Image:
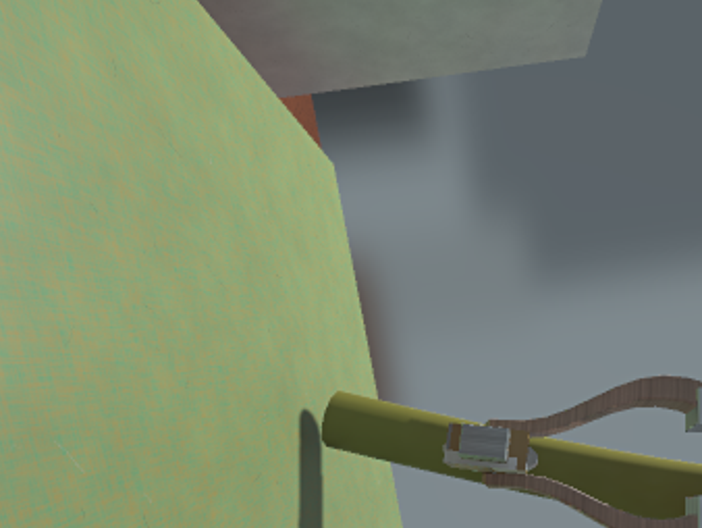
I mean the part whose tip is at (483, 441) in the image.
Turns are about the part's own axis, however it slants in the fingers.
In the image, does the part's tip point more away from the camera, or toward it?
toward
